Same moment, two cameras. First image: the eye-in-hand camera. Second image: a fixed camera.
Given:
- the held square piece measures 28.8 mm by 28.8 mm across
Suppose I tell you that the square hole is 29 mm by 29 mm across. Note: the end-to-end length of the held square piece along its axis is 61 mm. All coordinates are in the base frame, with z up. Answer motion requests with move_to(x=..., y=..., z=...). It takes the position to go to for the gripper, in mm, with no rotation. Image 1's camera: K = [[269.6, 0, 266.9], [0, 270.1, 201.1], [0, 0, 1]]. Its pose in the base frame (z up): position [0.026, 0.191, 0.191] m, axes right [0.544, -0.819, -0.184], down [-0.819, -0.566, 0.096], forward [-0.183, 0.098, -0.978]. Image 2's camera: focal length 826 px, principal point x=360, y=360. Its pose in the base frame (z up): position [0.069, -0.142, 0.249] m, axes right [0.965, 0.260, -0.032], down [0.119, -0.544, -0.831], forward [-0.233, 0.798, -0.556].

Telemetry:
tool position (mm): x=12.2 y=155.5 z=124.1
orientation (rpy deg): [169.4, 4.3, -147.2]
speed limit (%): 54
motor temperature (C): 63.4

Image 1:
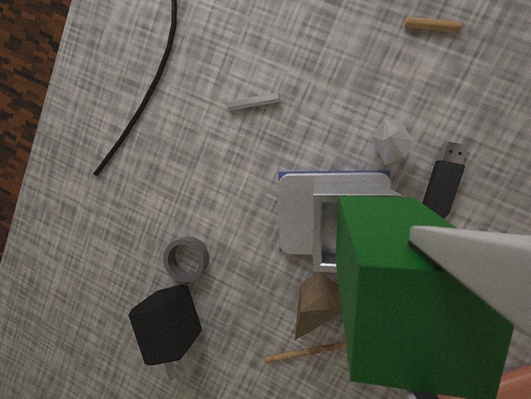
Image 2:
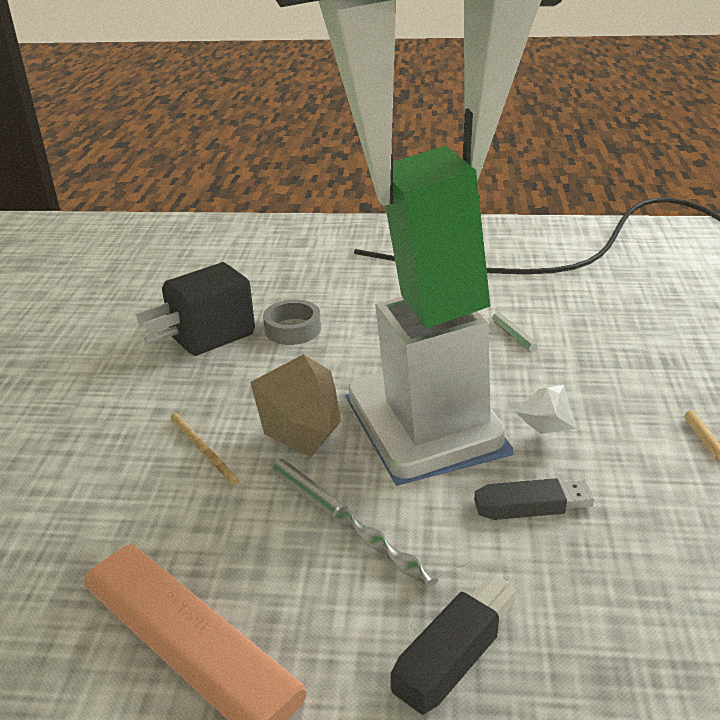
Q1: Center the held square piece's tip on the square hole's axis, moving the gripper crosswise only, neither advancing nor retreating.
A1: move_to(x=5.0, y=157.9, z=123.7)
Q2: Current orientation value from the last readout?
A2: [169.4, 4.3, -147.2]
